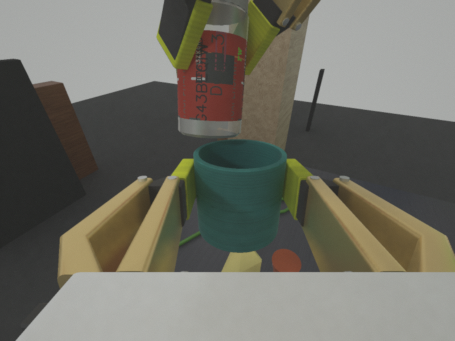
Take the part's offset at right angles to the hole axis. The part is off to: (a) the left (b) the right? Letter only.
a

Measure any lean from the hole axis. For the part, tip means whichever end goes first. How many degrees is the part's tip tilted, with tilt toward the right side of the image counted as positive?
-3°

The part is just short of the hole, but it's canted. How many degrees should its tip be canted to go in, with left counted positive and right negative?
-3°

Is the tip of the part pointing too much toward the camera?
Yes

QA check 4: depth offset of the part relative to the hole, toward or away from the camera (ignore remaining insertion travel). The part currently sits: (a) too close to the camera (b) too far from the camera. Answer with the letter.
b

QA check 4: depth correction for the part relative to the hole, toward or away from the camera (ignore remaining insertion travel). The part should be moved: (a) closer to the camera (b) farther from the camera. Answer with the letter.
a
